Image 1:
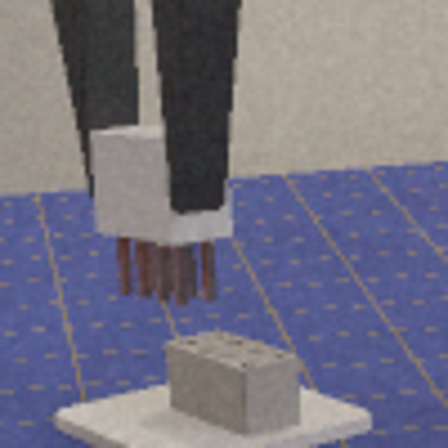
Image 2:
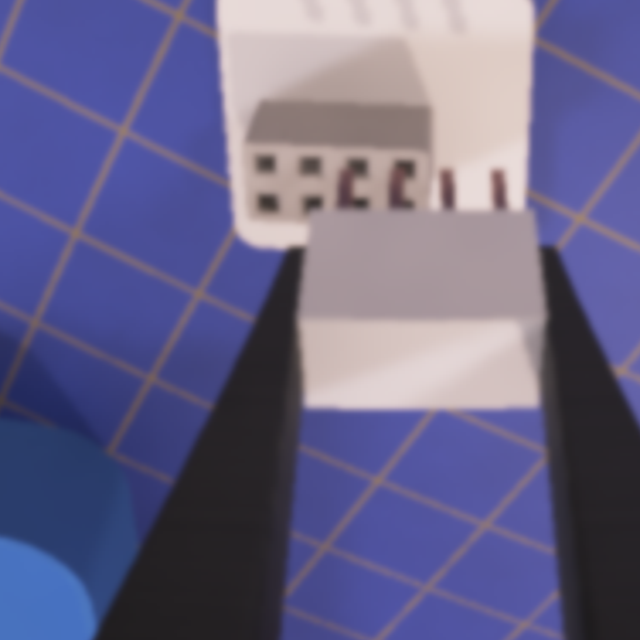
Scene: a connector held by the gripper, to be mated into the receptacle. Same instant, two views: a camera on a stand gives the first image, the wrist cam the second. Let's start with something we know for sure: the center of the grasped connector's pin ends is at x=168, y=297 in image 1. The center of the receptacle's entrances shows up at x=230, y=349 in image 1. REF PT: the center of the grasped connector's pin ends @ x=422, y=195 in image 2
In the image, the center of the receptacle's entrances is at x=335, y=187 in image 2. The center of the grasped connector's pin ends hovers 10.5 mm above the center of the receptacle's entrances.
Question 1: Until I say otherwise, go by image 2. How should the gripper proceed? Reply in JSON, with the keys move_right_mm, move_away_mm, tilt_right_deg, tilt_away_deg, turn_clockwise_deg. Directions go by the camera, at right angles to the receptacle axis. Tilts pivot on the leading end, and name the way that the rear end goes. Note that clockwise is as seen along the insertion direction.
{"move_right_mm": -14.5, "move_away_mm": 8.5, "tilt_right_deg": -5, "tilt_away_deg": -3, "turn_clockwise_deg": 0}
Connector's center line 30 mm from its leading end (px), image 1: x=159, y=170
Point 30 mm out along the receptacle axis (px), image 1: x=220, y=222
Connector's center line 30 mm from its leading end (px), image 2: x=422, y=320
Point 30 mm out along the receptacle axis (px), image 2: x=309, y=293
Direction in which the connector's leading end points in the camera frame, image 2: [0.00, -0.51, 0.86]
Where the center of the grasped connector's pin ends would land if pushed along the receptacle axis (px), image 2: x=426, y=161
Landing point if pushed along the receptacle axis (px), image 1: x=171, y=341
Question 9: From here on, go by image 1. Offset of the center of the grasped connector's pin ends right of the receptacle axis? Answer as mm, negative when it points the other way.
-13.6
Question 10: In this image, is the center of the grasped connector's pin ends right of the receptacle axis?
No
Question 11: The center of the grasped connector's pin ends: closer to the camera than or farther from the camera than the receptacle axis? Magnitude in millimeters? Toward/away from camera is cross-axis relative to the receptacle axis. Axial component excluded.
Farther, 9.9 mm
